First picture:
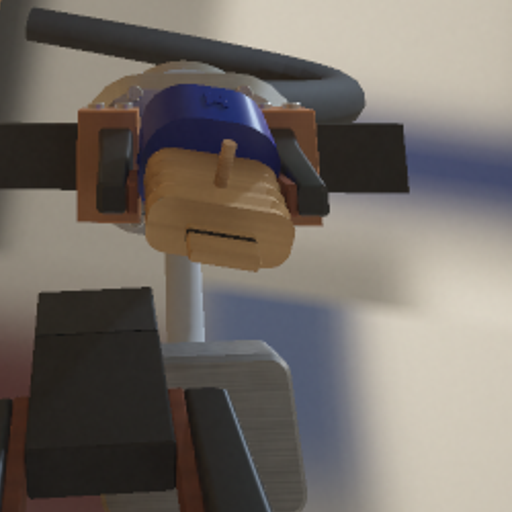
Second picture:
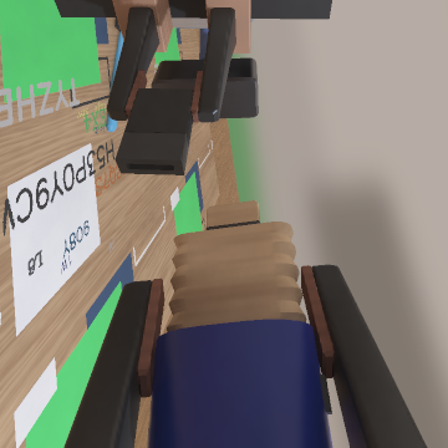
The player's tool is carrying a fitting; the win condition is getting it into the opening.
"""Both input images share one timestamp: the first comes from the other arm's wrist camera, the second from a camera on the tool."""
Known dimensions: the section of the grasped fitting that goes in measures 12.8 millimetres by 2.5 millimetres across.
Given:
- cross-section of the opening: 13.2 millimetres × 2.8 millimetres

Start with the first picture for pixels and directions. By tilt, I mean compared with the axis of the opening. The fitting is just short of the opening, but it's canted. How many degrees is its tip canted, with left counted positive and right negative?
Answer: +5.5°

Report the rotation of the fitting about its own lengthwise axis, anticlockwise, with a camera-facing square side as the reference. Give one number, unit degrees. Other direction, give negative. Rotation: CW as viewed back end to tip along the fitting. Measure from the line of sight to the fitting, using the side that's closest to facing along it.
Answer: 20.3

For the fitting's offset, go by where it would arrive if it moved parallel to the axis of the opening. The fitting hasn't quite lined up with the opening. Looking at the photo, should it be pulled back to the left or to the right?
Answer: It should be pulled back to the left.

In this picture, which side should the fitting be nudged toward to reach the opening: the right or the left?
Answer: It should be nudged toward the left.

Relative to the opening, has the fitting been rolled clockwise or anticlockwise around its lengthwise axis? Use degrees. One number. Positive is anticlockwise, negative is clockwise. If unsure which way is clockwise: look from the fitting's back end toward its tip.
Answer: 9.5

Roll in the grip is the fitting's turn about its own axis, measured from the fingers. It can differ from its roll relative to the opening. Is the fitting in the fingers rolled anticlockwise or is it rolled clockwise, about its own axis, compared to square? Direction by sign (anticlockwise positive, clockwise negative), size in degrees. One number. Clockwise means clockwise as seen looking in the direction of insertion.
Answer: 10.5

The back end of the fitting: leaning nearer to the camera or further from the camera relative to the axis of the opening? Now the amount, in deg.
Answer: nearer, 1.2 deg

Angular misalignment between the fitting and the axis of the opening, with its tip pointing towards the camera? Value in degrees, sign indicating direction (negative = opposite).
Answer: -1.2
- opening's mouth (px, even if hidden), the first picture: (95, 309)
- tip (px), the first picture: (225, 261)
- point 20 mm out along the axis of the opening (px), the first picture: (93, 225)
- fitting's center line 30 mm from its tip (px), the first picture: (205, 160)
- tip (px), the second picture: (232, 205)
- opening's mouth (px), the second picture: (150, 167)
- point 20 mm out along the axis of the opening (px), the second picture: (129, 252)
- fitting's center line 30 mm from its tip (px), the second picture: (239, 381)
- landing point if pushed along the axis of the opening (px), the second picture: (234, 169)
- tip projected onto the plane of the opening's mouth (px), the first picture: (238, 303)
